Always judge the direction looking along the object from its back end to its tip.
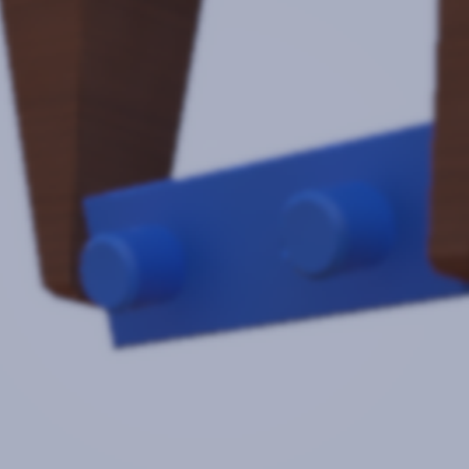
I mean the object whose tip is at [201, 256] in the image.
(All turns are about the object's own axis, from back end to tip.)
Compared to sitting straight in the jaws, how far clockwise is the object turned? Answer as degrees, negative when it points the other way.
4.1

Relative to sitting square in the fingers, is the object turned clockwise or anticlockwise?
clockwise
